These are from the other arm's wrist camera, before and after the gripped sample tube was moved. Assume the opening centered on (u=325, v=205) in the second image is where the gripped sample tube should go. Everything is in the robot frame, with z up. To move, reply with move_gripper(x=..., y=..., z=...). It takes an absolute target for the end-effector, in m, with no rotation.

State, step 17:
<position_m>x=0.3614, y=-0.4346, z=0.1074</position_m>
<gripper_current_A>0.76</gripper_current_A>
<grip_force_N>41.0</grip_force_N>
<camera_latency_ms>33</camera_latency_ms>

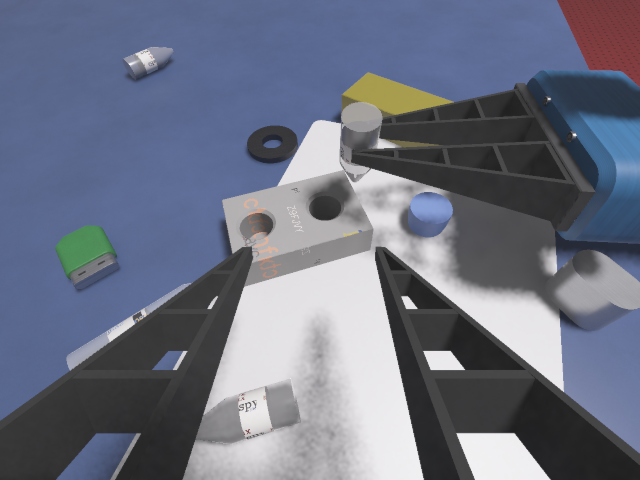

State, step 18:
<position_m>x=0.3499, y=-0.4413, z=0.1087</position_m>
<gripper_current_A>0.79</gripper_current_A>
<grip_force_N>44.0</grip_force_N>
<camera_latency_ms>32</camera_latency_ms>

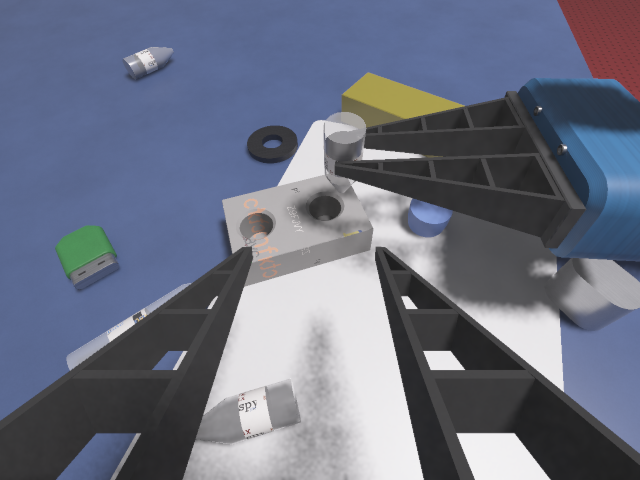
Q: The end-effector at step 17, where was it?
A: x=0.3614, y=-0.4346, z=0.1074
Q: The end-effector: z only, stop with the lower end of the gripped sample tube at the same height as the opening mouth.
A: move_gripper(x=0.3499, y=-0.4413, z=0.0924)
